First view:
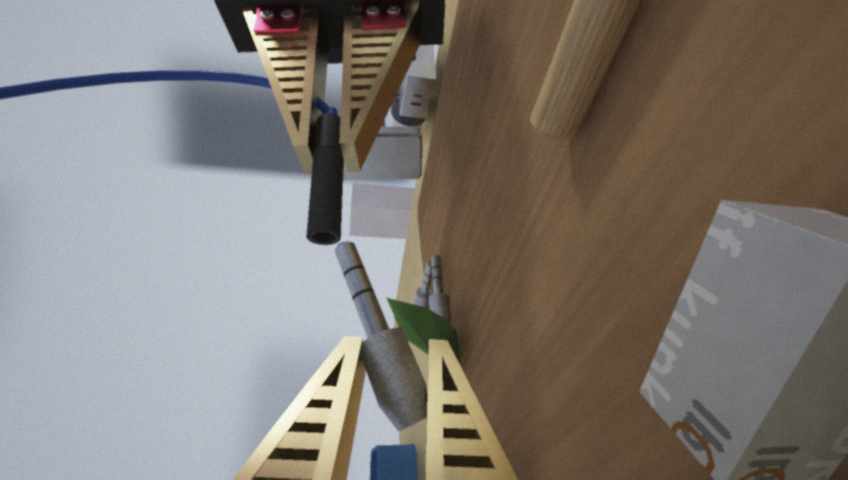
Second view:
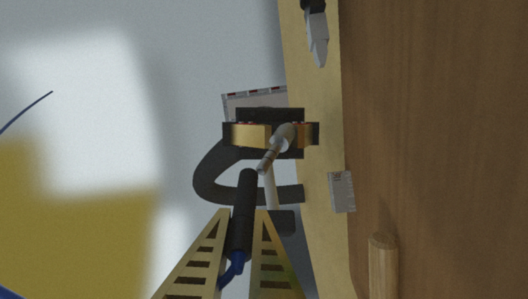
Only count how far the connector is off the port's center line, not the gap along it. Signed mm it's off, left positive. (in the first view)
-5.9 mm
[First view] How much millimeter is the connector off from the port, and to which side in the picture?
5.9 mm to the right
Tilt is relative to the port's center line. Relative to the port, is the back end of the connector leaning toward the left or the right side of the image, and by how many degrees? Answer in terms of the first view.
Toward the right side, 20 degrees
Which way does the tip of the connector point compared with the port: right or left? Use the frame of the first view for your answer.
Left
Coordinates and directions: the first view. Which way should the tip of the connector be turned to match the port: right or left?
Right
